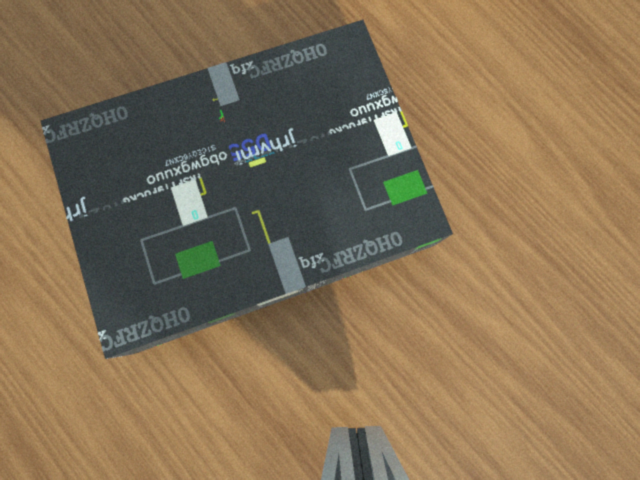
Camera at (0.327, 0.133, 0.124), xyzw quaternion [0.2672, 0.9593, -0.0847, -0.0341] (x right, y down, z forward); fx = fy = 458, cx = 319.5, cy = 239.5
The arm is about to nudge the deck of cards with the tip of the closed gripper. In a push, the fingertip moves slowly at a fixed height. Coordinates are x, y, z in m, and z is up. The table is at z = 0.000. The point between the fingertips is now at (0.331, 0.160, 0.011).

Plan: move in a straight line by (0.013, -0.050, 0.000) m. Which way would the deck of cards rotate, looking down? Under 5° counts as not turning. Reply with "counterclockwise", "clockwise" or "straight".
clockwise

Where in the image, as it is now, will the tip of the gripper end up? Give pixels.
(201, 281)

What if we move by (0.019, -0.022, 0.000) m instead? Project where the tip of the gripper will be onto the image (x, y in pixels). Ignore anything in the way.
(236, 398)
